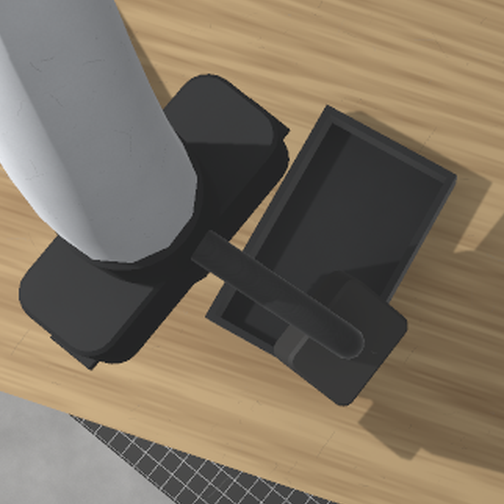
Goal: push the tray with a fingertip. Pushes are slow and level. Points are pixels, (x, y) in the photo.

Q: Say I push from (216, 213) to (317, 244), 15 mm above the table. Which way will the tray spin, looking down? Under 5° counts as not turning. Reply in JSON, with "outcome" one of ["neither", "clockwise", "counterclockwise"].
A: {"outcome": "neither"}

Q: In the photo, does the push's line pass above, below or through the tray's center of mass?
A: Through it

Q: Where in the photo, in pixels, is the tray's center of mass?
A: (333, 249)
